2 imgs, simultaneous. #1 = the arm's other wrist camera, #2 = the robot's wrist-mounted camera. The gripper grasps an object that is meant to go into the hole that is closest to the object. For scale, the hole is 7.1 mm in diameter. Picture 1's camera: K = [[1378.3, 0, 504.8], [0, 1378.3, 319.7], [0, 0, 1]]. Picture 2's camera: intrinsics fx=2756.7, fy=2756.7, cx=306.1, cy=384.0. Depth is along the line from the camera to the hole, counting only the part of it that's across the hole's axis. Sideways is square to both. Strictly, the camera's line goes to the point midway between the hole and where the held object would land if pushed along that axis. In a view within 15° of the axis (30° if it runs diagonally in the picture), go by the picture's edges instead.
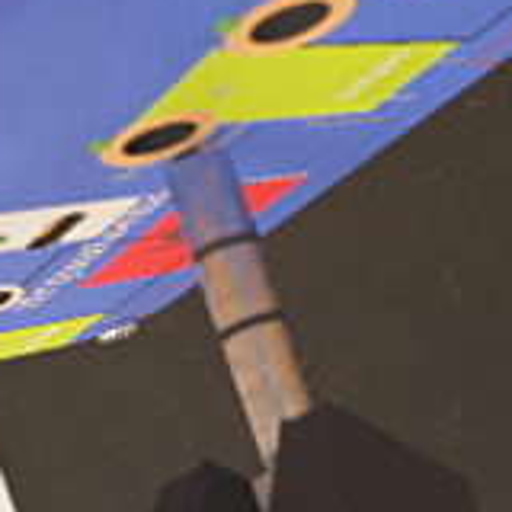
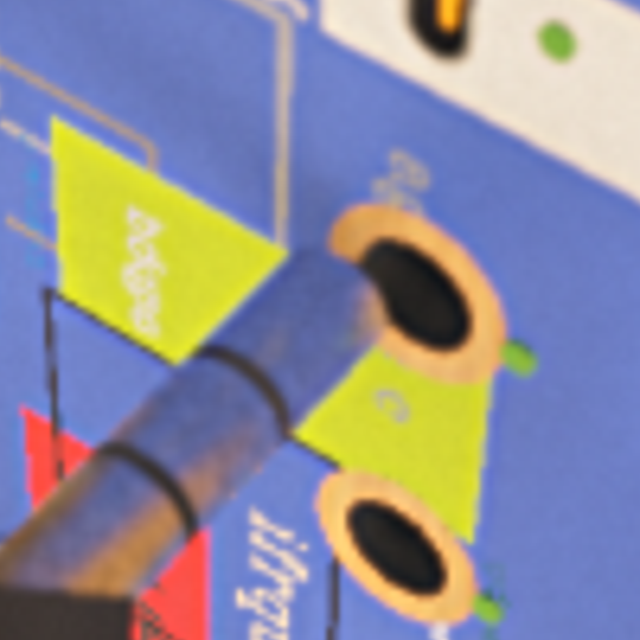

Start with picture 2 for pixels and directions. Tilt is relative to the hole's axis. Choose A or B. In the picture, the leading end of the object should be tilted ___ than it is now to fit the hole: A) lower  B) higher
A

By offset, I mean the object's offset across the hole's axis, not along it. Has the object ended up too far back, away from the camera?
Yes

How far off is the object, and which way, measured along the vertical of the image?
2.8 mm toward the top
